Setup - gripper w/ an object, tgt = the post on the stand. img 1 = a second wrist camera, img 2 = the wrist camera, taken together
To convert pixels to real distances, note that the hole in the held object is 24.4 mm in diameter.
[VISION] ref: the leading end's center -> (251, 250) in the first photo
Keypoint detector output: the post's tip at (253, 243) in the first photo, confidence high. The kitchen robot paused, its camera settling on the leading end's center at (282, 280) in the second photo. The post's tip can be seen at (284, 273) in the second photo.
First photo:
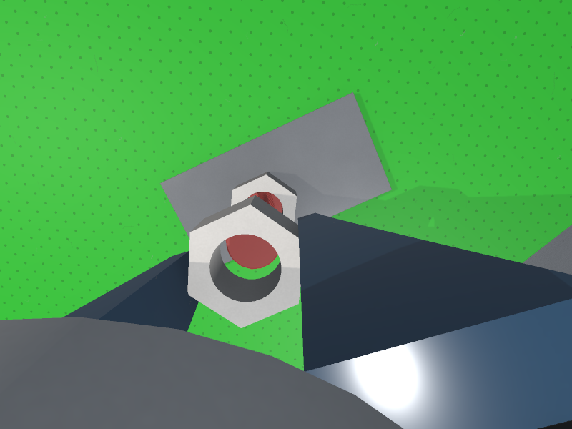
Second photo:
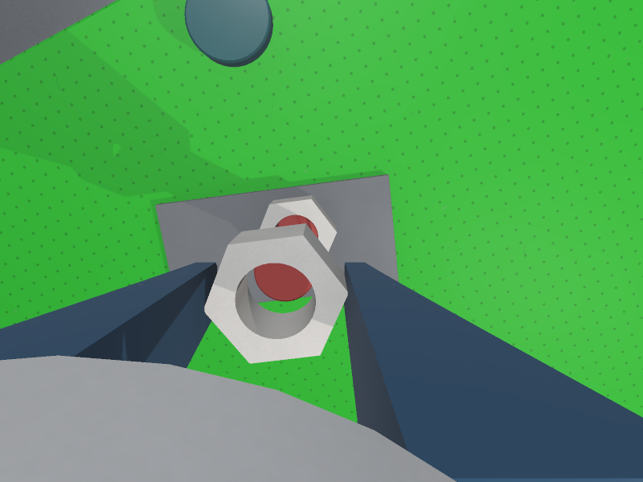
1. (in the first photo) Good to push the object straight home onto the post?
Yes. It's lined up and straight, so slide it straight on.
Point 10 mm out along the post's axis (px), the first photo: (250, 250)
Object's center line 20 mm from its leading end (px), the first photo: (245, 268)
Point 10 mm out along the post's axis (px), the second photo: (281, 281)
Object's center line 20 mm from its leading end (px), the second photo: (275, 301)
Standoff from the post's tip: 0.0092 m
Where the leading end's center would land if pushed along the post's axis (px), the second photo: (284, 273)
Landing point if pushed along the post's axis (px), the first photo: (253, 243)
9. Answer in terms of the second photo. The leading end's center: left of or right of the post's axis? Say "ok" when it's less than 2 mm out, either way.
ok
